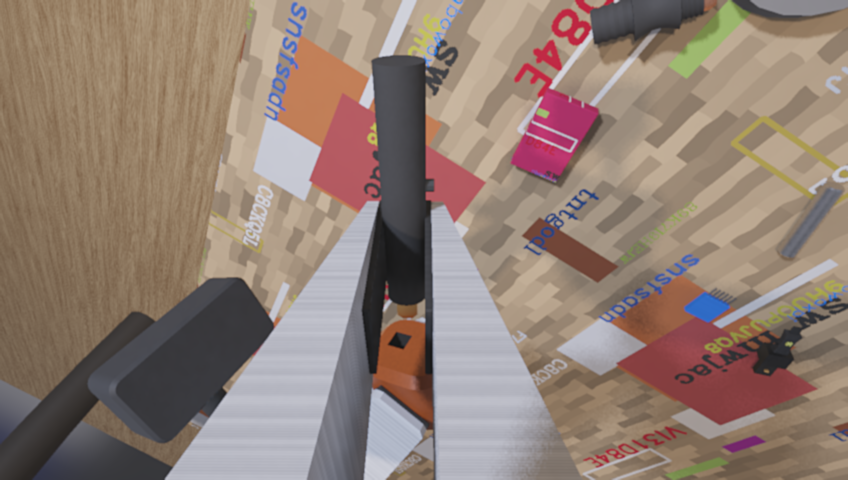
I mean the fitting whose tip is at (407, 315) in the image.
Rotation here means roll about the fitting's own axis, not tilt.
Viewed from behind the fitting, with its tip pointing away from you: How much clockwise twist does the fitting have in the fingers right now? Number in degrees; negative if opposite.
0
